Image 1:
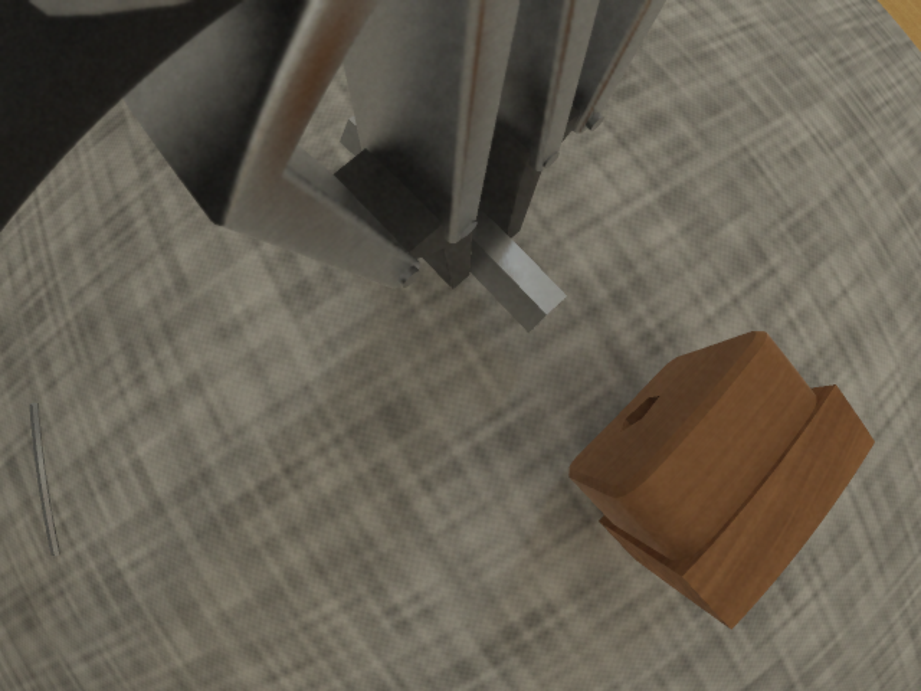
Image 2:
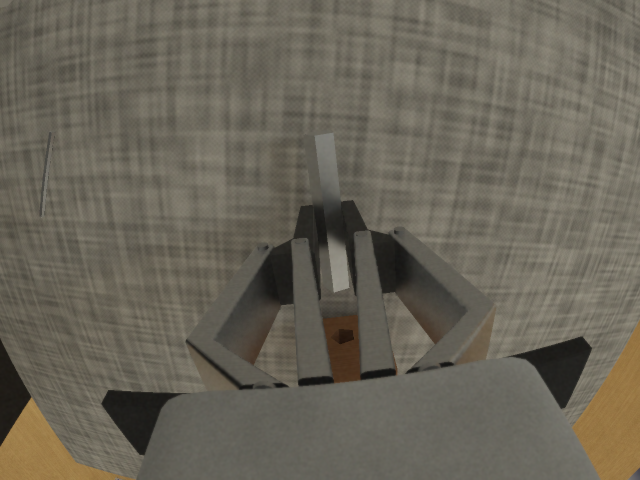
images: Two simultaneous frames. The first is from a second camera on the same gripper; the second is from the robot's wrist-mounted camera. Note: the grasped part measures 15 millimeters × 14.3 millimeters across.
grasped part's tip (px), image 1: [548, 314]
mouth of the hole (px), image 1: [639, 412]
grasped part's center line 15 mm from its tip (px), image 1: [512, 276]
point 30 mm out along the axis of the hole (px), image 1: [568, 336]
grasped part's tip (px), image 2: [337, 284]
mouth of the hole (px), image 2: [343, 335]
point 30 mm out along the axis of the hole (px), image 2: [338, 296]
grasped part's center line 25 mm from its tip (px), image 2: [332, 245]
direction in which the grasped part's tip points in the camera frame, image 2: [0.12, 0.90, 0.42]
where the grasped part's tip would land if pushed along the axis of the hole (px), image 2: [343, 335]
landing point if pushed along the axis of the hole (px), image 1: [639, 412]
